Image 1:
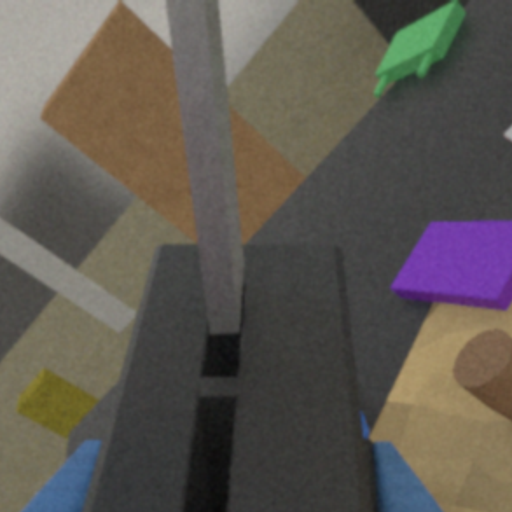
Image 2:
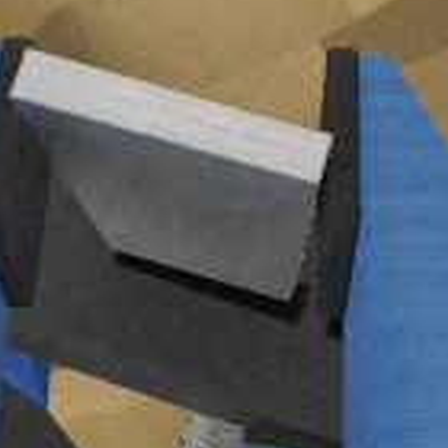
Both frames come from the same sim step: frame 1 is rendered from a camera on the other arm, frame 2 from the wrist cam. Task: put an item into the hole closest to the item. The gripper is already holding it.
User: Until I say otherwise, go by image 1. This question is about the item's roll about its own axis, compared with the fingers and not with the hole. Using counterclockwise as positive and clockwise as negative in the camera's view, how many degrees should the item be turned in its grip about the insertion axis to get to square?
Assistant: +14.7°
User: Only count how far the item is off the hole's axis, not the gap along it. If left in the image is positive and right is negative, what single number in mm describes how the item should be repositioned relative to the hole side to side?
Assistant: +0.7 mm
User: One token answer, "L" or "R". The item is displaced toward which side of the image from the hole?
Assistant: R
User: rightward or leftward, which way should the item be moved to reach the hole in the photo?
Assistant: leftward
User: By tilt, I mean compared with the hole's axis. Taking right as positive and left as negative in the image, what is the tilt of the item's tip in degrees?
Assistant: 2.7°
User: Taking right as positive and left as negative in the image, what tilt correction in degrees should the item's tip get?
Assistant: -2.7°
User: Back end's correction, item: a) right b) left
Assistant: a
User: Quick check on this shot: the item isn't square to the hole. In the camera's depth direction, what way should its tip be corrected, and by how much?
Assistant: Away from the camera, 5.8°
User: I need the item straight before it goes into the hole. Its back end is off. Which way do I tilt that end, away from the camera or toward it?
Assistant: Toward the camera.
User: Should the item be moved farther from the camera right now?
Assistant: No
